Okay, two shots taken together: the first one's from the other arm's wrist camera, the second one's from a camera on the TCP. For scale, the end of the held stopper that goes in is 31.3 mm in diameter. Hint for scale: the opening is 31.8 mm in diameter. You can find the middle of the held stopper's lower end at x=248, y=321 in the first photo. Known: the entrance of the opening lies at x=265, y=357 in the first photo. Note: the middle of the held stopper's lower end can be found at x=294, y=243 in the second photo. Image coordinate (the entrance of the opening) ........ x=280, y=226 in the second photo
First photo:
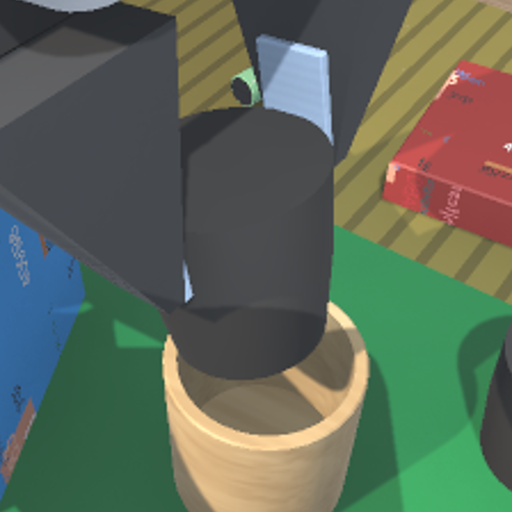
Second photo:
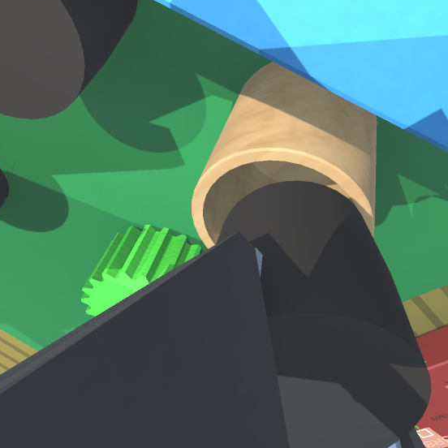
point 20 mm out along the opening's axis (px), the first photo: x=270, y=284
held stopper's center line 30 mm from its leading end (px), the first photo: x=224, y=180
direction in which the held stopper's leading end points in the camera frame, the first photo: [0.15, 0.75, 0.64]
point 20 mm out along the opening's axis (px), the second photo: x=262, y=306
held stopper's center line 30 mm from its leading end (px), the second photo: x=301, y=382
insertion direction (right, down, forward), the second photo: [0.14, -0.64, 0.76]
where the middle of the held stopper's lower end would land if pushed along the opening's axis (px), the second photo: x=298, y=219
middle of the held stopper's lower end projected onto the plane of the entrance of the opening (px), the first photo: x=247, y=344

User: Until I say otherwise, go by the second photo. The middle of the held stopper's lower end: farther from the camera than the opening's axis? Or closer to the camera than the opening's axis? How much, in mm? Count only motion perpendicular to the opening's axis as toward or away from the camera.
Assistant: closer, 2.8 mm

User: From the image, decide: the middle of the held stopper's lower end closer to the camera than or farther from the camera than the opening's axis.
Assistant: closer

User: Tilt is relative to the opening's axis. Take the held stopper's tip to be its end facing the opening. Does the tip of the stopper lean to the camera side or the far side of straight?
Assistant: It leans to the far side, by 7°.

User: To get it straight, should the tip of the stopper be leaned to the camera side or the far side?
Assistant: Lean it 7° to the camera side.

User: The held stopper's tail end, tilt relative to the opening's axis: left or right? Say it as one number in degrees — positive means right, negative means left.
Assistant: 9

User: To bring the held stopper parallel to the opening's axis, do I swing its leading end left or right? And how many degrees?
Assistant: right, 9°
